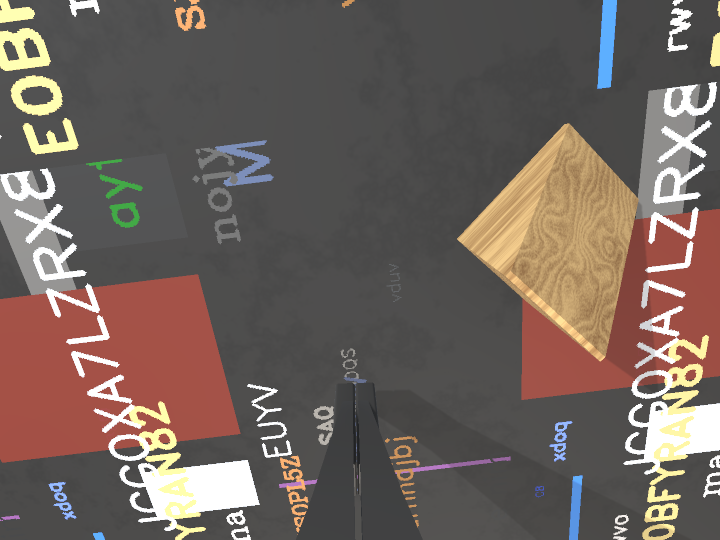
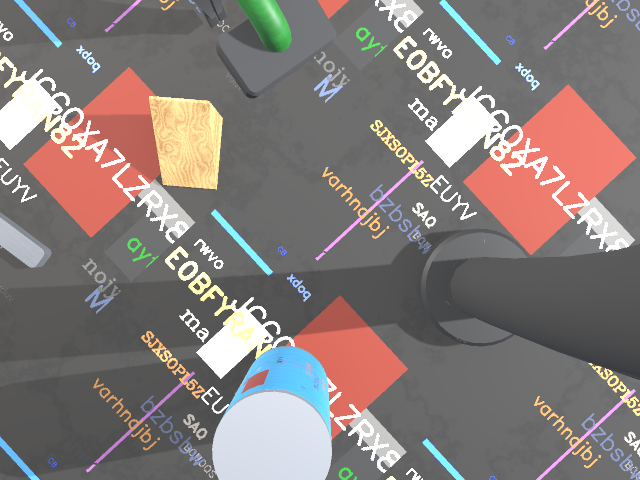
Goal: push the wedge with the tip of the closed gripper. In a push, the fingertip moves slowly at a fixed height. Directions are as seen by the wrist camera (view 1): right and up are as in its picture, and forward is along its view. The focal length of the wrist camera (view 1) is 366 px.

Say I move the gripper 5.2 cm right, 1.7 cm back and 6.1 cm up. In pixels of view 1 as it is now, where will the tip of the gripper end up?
(495, 248)

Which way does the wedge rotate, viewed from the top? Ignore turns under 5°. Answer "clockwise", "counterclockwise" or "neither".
clockwise
